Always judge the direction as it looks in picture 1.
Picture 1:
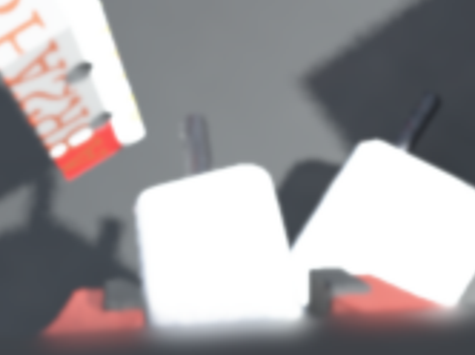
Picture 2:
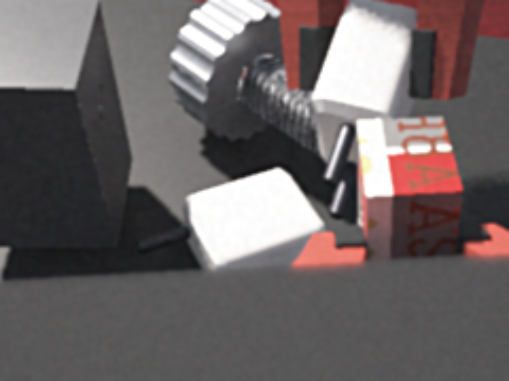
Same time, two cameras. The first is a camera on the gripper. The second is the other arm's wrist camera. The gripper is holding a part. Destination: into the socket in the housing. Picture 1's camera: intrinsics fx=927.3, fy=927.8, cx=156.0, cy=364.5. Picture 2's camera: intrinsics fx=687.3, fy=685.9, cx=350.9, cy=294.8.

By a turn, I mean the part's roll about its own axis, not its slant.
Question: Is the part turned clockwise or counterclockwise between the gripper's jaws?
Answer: counterclockwise

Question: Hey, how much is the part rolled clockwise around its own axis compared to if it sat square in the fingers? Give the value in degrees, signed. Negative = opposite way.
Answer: -15
